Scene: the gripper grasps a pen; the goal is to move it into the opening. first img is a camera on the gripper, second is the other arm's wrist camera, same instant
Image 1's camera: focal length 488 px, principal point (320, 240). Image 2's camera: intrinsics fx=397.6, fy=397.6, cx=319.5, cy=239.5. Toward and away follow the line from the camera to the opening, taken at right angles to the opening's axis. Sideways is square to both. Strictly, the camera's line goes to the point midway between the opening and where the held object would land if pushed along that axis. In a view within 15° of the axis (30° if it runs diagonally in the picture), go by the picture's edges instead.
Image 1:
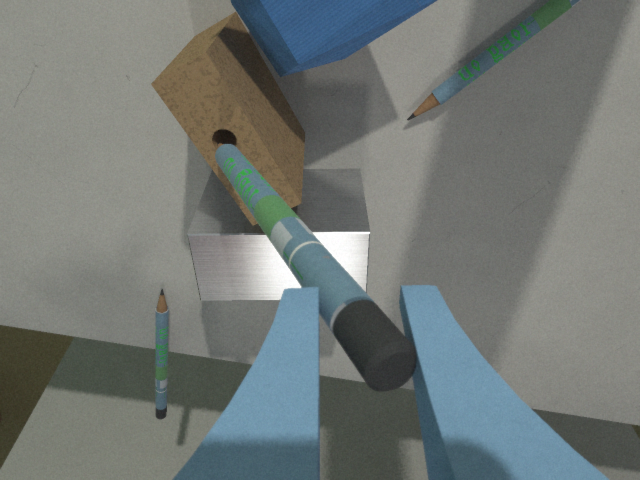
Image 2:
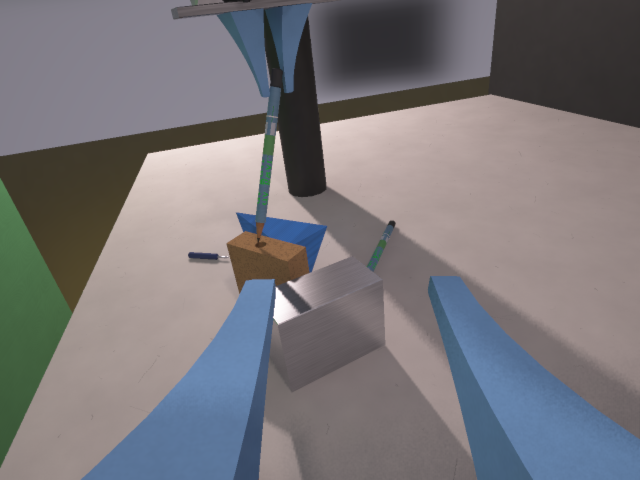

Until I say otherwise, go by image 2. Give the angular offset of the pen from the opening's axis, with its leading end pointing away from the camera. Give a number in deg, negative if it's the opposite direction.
-14

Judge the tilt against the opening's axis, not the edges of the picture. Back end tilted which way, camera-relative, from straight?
Away from the camera.
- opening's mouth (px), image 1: (224, 141)
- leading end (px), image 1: (218, 144)
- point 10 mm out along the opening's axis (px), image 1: (219, 152)
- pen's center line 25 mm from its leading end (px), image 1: (232, 161)
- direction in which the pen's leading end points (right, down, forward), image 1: [-0.36, -0.40, 0.84]
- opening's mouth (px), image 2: (260, 244)
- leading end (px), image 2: (258, 242)
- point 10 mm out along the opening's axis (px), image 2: (258, 234)
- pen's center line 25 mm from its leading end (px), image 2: (261, 212)
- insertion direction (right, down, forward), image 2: [0.11, 0.87, 0.49]
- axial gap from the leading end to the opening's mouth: 2 mm
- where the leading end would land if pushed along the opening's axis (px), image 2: (258, 245)
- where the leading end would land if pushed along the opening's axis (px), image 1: (219, 141)

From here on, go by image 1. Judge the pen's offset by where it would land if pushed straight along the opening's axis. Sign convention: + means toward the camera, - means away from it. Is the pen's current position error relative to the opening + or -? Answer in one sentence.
The error is -.

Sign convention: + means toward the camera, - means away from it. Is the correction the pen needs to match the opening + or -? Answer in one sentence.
The correction is +.
